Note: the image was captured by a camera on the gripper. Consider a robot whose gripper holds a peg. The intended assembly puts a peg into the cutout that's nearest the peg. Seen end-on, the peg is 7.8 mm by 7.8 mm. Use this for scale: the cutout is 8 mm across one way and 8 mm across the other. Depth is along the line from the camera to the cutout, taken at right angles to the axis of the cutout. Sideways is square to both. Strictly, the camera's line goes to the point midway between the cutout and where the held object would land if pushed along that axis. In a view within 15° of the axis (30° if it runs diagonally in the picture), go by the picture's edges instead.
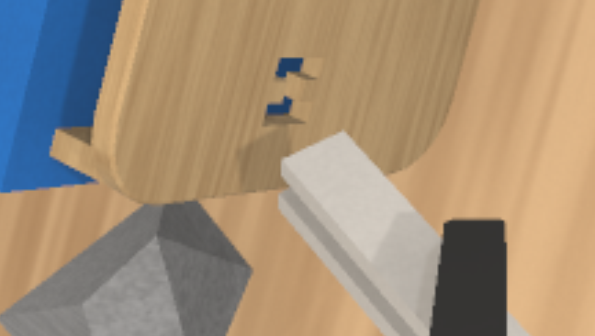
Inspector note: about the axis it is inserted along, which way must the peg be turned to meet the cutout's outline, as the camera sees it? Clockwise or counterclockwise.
clockwise
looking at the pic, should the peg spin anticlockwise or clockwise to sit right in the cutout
clockwise
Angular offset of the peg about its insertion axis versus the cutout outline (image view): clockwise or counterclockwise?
counterclockwise
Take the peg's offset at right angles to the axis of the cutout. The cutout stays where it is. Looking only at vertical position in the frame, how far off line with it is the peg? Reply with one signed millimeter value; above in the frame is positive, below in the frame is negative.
-7.0 mm
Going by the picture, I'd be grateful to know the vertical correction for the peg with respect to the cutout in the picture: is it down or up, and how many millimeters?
Up, 7.0 mm
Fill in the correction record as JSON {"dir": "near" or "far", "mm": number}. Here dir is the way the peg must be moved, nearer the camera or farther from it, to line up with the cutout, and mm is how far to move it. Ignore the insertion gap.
{"dir": "far", "mm": 4.4}
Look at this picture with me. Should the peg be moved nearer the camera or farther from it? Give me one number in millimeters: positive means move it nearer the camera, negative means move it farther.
-4.4 mm
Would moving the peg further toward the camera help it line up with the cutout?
No
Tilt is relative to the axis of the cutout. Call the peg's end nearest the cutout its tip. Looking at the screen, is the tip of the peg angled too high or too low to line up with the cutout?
Too high
